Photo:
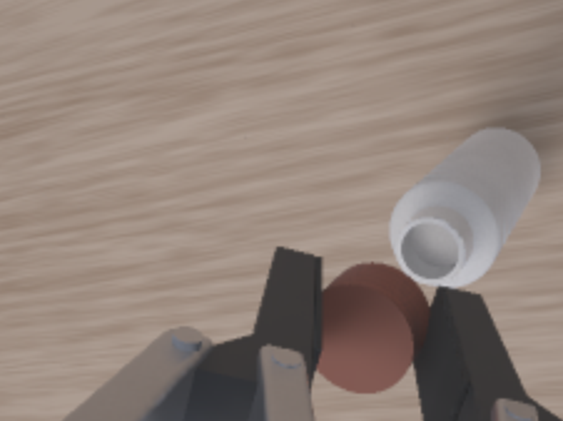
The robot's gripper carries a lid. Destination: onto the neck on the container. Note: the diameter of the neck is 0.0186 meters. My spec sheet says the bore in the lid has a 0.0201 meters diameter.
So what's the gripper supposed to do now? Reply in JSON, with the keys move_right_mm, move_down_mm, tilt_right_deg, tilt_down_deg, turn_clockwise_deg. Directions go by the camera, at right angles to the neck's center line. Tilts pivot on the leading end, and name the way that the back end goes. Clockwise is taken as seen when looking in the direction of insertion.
{"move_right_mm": -0.1, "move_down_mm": -0.1, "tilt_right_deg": 0, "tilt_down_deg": 0, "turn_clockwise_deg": 0}
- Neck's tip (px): (429, 251)
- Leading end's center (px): (378, 314)
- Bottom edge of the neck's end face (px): (428, 285)
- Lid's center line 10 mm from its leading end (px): (362, 332)
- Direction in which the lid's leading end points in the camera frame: [0.36, -0.29, 0.89]
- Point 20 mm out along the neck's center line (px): (408, 277)
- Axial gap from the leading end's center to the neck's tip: 43.5 mm
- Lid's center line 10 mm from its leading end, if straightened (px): (363, 332)
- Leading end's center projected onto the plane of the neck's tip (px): (429, 251)
